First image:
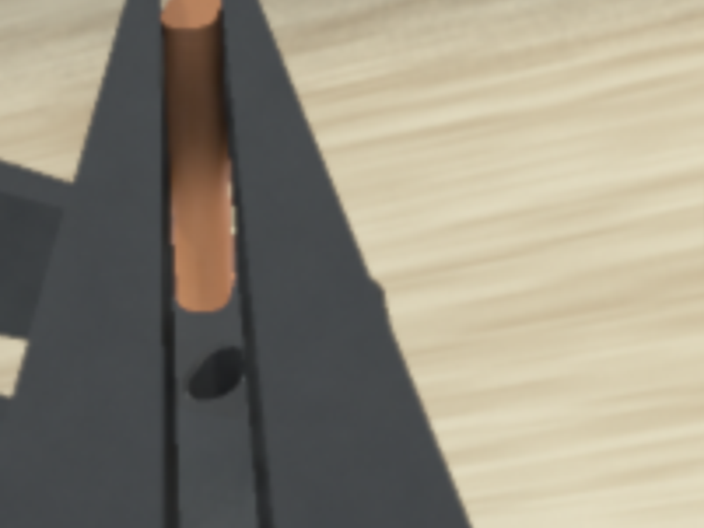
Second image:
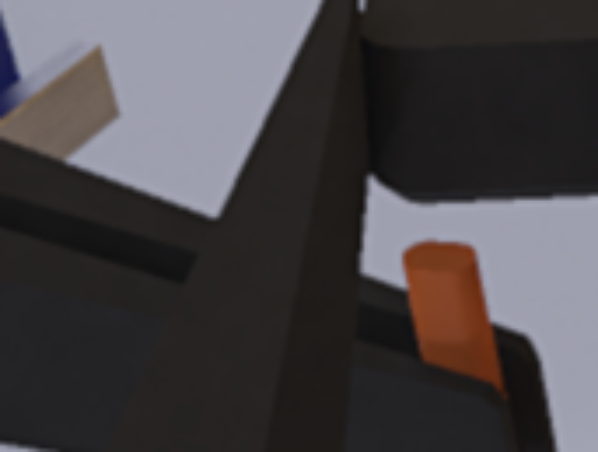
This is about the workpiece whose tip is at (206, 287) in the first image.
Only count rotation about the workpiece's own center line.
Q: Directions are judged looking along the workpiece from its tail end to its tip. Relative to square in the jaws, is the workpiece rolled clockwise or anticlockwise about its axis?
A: Clockwise
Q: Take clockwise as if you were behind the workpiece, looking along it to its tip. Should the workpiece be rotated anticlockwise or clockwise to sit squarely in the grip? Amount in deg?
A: 11° anticlockwise
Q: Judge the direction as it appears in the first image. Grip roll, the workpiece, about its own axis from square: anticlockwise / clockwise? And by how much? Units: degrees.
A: 11° clockwise
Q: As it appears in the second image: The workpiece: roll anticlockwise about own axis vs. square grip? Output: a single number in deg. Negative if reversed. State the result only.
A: 11
